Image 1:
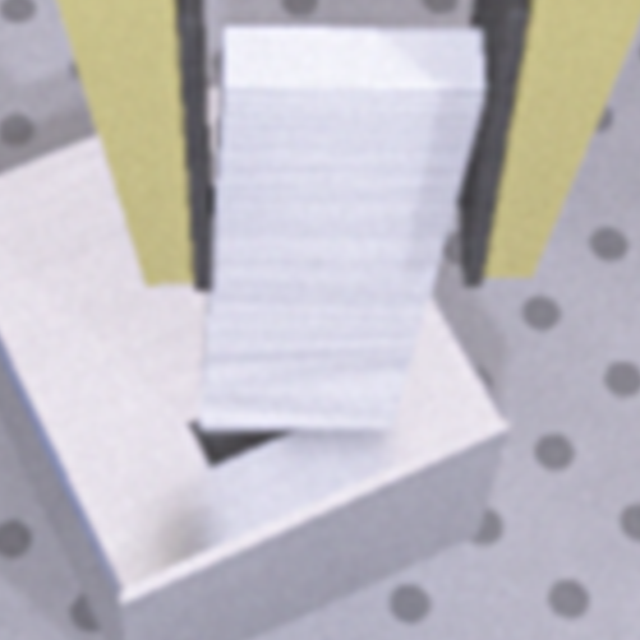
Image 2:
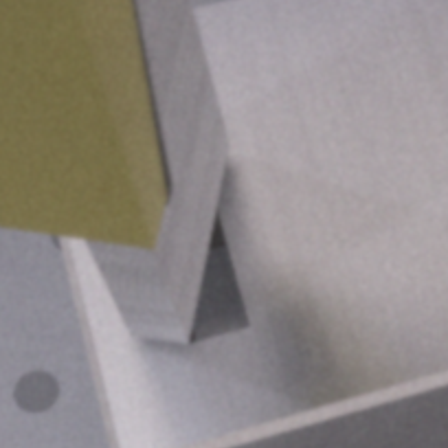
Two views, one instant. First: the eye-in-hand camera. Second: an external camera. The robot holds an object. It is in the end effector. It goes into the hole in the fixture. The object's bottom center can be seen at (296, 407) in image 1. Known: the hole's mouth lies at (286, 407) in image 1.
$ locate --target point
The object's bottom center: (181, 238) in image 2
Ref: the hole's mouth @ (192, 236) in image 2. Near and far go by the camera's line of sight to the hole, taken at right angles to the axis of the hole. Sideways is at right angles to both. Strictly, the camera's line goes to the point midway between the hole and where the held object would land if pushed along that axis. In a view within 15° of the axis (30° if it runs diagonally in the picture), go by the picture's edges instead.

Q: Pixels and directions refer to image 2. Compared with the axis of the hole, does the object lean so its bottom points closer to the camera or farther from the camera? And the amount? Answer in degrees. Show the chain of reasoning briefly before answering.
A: Bottom at (181, 238)
10 mm back along its center line: (168, 201)
If it were straight, that would be at (168, 198)
The difference has a component of 3.1 px closer to the camera
At about 8.68 px/mm, that's 3.1 / 8.68 = 0.4 mm
Its tail end leans asin(0.4 / 10) = 2° that way, so its bottom points farther from the camera
Answer: Farther, 2°

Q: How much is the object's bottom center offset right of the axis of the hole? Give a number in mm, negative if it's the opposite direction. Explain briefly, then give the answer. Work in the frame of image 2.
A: Bottom at (181, 238), hole at (192, 236)
Gap along the axis ≈ 1.7 mm
Pushed straight in, it lands at (183, 245)
Its miss has a component of 11.0 px left
Scale that way ≈ 9.36 px/mm
Offset = 11.0 / 9.36 = 1.2 mm
Answer: -1.2

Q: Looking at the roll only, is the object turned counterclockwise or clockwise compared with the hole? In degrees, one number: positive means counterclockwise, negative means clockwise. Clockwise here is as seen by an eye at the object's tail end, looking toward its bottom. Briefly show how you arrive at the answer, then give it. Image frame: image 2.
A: Across its bottom, its midline runs from (153, 235) to (209, 242)
Matched to the hole, that would run from (153, 246) to (209, 230)
So it's rolled about 25° clockwise
Answer: -25

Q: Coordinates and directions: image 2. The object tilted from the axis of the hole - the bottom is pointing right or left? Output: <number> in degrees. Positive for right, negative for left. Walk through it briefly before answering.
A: Bottom at (181, 238)
10 mm back along its center line: (168, 201)
If it were straight, that would be at (168, 198)
The difference has a component of 1.2 px left
At about 9.87 px/mm, that's 1.2 / 9.87 = 0.1 mm
Its tail end leans asin(0.1 / 10) = 1° that way, so its bottom points right
Answer: 1

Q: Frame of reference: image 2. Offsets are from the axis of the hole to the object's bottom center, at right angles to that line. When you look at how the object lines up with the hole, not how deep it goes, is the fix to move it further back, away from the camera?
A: Yes

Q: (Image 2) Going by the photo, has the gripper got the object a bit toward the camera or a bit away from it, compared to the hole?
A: A bit toward the camera, 0.6 mm.
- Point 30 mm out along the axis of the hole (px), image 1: (294, 292)
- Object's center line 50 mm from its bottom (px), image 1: (331, 195)
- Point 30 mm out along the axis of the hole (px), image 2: (150, 104)
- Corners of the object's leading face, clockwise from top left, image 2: (174, 137), (230, 144), (188, 344), (131, 337)
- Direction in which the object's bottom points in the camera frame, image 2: [-0.03, 0.38, 0.92]
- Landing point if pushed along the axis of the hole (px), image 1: (295, 412)

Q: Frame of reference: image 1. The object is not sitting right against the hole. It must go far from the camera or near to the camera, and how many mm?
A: Far from the camera, by 0.6 mm.

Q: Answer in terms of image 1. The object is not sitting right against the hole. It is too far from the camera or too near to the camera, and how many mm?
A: Too near to the camera, by 0.6 mm.
